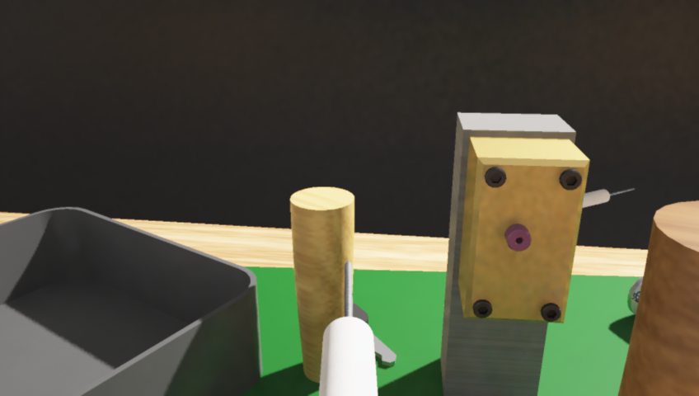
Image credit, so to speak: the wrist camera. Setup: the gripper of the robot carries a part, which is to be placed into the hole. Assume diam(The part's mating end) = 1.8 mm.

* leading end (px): (348, 260)
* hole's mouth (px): (519, 241)
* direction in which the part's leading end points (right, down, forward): [0.00, -0.34, 0.94]
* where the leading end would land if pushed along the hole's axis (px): (358, 216)
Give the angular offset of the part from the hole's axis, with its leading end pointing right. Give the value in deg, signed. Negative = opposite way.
-6
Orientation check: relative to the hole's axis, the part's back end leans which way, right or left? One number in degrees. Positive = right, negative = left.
6
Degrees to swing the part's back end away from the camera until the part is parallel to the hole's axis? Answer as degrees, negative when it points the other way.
1
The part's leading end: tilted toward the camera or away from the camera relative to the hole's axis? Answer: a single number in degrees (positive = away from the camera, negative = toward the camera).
1
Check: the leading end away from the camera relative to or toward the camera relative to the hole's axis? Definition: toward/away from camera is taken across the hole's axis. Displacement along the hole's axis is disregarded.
toward
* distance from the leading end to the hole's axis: 50.3 mm
